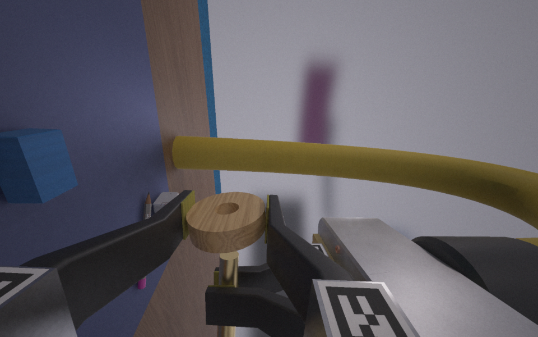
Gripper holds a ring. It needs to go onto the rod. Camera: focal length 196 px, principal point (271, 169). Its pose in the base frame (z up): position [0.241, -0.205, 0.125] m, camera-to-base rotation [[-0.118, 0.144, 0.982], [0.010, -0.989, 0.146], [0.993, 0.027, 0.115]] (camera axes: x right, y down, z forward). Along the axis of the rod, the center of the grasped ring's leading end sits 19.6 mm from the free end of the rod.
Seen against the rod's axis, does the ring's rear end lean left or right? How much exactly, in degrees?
7 degrees left
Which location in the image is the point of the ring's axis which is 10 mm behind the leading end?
(227, 209)
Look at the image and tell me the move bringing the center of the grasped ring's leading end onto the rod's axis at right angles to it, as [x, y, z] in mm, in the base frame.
[8.6, 2.5, -0.2]
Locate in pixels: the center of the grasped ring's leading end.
(229, 227)
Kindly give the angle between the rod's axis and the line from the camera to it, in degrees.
59
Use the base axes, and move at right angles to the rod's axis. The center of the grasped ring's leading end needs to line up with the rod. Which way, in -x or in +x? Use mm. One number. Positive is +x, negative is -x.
8.6
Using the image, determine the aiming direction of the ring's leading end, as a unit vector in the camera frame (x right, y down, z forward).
[0.03, 0.95, 0.32]
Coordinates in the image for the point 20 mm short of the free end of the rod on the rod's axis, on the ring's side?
(230, 219)
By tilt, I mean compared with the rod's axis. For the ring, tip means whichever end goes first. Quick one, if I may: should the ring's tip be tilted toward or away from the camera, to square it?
Toward
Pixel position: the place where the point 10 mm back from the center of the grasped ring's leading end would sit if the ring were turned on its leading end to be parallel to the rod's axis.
(230, 207)
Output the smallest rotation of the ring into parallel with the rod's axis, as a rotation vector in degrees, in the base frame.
[6, 2, -11]
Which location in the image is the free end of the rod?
(229, 254)
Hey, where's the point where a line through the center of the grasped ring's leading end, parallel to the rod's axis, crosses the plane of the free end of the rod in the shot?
(228, 264)
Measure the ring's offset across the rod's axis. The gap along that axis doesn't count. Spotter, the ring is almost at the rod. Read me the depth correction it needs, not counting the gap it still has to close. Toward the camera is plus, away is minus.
-8.9 mm
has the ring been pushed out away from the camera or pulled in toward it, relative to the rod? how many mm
pulled in toward the camera, 8.9 mm
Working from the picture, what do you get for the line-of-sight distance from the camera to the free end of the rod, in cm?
11.9 cm
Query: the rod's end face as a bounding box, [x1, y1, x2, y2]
[219, 249, 238, 260]
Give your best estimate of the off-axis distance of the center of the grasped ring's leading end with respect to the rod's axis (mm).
8.9
